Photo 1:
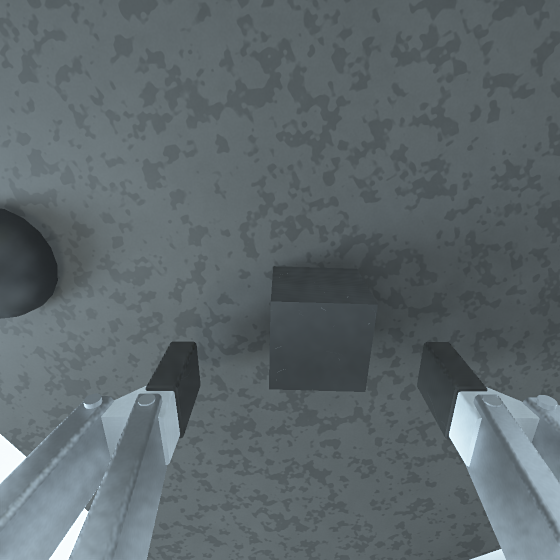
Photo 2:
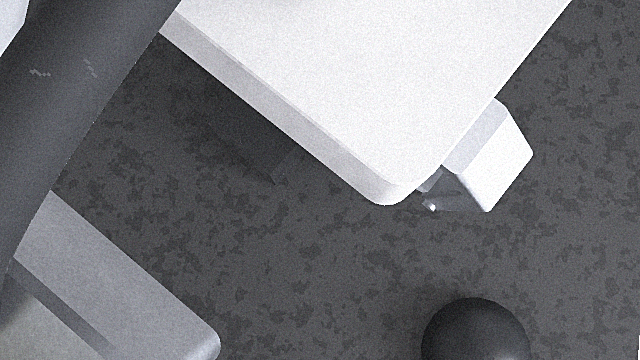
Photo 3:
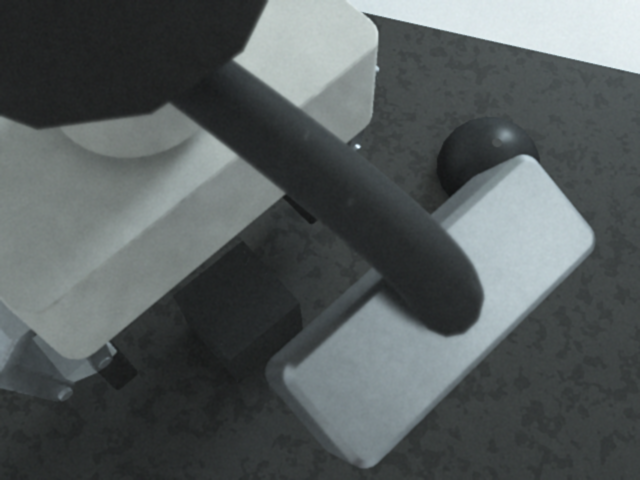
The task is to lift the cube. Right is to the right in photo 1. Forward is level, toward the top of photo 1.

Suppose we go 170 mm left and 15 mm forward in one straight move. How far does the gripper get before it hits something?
About 25 mm
